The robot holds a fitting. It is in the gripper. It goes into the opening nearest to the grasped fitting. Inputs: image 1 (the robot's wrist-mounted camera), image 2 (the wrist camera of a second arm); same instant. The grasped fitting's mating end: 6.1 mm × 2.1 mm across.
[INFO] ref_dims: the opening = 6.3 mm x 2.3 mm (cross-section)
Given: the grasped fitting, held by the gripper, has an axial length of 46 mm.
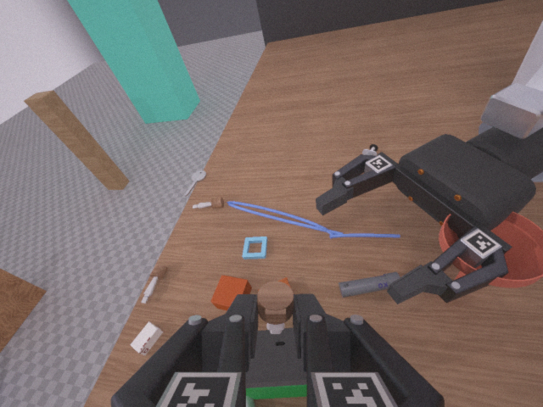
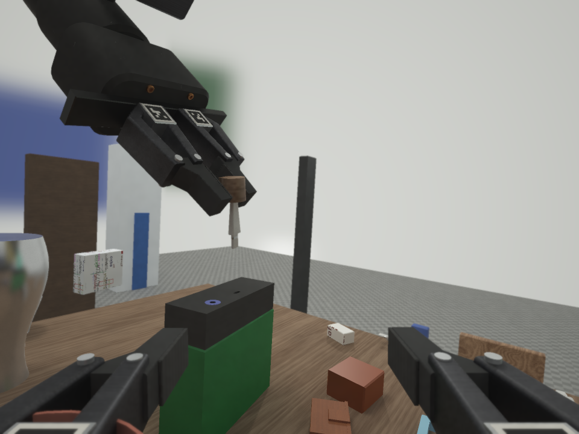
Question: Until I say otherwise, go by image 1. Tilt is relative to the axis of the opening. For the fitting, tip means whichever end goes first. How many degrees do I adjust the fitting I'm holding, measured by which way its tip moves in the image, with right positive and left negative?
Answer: 10.9°

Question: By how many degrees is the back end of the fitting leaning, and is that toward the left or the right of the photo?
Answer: 10.9°, toward the right.

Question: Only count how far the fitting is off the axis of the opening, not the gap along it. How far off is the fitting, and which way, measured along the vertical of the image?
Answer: 1 mm toward the bottom

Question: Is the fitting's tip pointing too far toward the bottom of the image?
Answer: Yes

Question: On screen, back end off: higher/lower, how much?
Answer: Higher, 3.0°

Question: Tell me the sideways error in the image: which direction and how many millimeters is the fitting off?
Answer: Right, 3 mm

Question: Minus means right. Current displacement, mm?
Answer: -3 mm
